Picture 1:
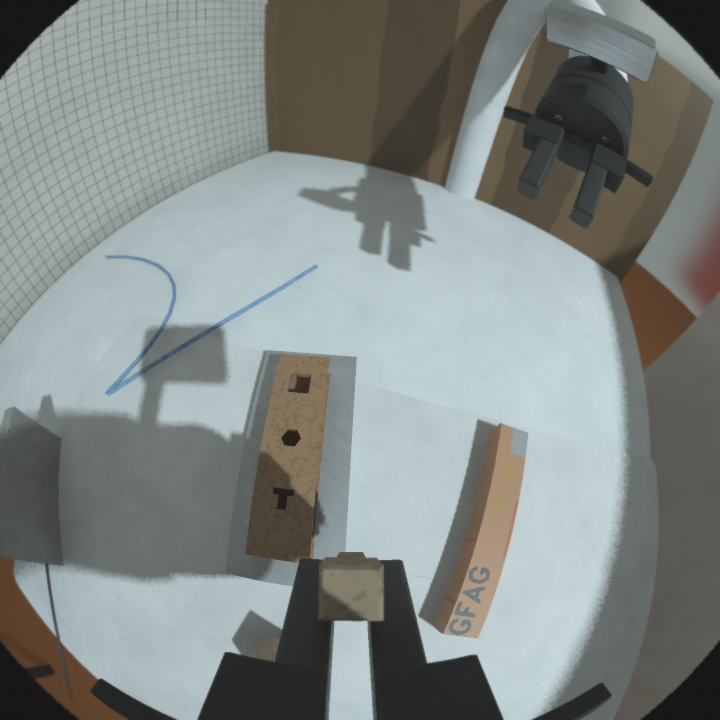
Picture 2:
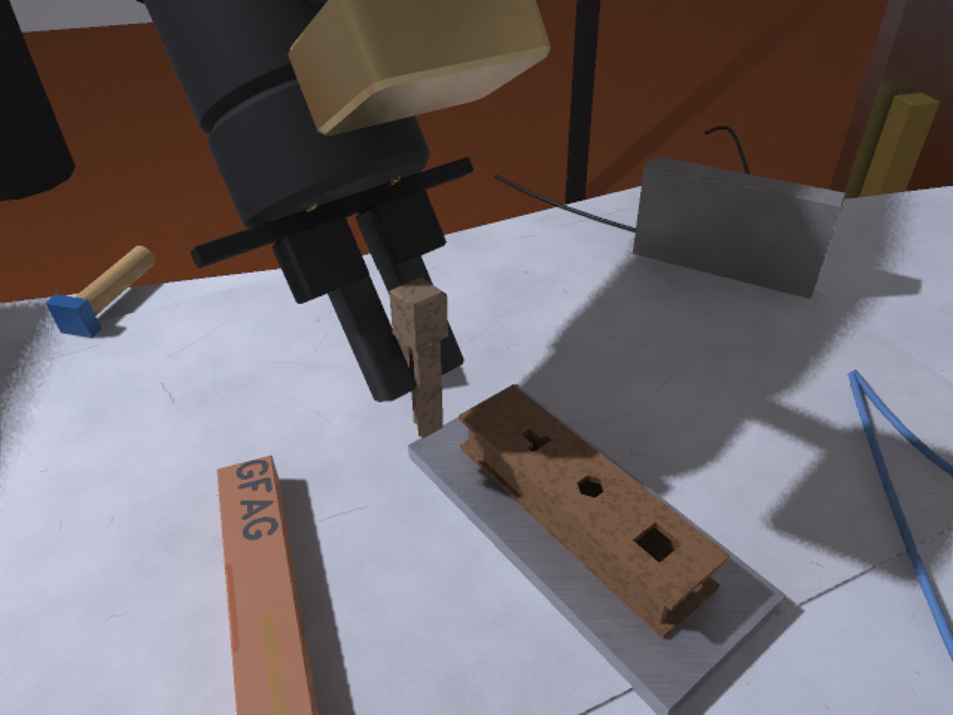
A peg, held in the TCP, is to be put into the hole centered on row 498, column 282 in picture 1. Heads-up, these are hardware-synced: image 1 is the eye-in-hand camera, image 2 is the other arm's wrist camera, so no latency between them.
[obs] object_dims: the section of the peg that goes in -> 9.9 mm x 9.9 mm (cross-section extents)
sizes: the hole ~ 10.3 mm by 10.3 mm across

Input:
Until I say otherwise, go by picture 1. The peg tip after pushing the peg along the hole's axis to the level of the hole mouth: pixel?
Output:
(350, 561)
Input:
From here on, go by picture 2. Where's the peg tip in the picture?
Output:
(425, 427)
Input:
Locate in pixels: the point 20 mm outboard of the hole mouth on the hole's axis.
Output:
(535, 401)
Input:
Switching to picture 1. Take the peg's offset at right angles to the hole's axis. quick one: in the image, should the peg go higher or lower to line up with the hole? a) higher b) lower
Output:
a
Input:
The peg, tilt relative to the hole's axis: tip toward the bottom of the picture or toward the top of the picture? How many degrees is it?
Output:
0 degrees
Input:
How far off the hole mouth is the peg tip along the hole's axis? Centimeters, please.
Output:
0.7 cm
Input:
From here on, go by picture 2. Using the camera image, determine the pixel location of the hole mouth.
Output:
(533, 438)
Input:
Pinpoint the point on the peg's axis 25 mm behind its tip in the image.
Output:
(422, 377)
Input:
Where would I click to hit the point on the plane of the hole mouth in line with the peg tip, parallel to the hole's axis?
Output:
(426, 439)
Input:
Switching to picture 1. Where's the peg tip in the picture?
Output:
(351, 562)
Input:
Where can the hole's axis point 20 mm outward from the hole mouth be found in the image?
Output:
(273, 493)
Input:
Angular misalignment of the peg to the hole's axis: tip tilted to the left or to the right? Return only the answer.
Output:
Right
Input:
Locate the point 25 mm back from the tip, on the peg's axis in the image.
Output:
(351, 570)
